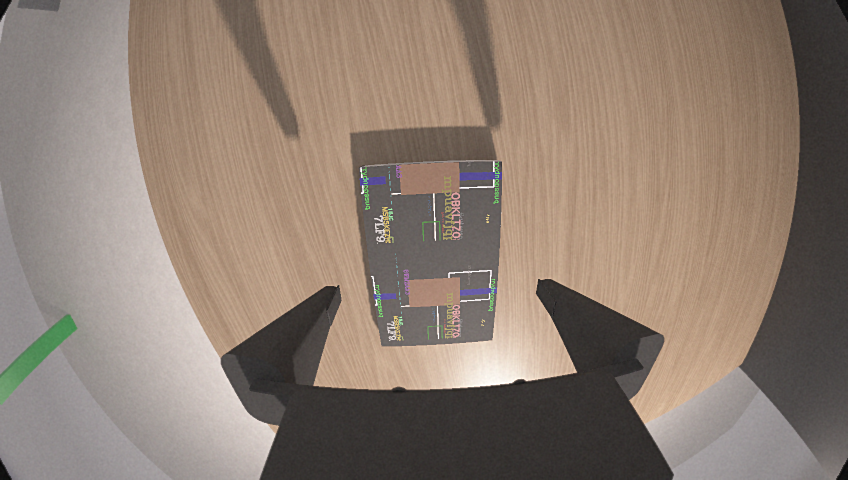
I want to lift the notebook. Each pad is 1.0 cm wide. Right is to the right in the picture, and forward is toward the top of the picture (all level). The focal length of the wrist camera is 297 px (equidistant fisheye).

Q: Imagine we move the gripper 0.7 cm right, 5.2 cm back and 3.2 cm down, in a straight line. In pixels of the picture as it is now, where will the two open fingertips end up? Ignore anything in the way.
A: (370, 332) and (518, 326)

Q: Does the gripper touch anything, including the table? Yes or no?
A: No

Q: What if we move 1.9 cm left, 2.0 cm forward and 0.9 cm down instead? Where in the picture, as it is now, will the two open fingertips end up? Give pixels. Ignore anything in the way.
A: (307, 251) and (504, 247)

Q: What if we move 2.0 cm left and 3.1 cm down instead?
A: (321, 267) and (490, 263)

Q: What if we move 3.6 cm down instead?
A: (353, 264) and (517, 259)

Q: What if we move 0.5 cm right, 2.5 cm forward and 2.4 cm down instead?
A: (354, 233) and (536, 229)

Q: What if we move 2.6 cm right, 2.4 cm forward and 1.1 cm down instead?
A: (387, 243) and (575, 238)

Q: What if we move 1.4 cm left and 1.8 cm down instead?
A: (324, 276) and (504, 272)
